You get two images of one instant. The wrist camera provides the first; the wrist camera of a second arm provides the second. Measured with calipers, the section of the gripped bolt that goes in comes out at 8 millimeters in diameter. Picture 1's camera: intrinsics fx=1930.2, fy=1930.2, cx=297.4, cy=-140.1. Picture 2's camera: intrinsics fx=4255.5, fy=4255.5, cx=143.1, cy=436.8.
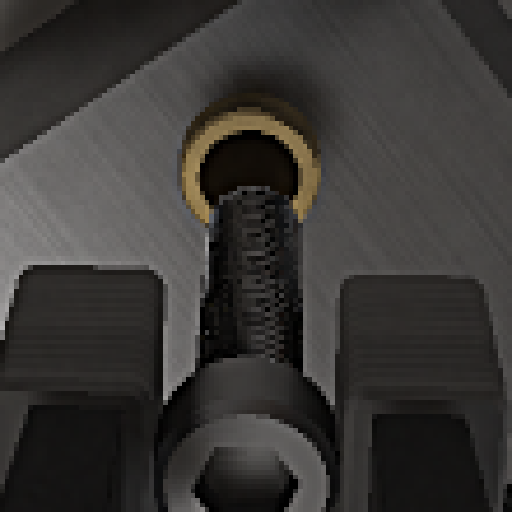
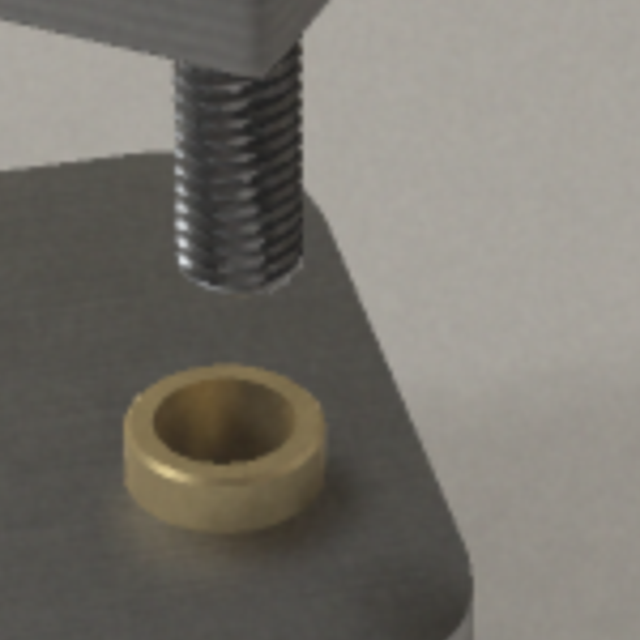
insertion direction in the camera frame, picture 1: [-0.01, -0.27, 0.96]
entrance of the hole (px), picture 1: (249, 177)
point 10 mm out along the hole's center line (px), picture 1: (247, 227)
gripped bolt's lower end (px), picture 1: (253, 227)
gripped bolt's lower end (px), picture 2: (240, 262)
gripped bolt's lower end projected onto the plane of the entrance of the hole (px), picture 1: (255, 161)
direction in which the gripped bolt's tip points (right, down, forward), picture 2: [0.03, 0.80, 0.60]
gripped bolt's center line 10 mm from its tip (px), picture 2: (238, 126)
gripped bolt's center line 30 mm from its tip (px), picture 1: (247, 426)
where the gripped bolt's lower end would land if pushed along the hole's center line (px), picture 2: (243, 430)
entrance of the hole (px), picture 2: (224, 420)
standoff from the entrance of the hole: 13.1 mm
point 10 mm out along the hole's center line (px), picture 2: (222, 293)
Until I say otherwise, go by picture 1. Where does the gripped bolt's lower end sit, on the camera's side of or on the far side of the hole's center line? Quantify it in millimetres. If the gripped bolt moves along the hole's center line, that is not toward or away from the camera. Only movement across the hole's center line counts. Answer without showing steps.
camera's side, 1.6 mm
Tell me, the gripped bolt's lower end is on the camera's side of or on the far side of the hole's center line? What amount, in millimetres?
camera's side, 1.6 mm
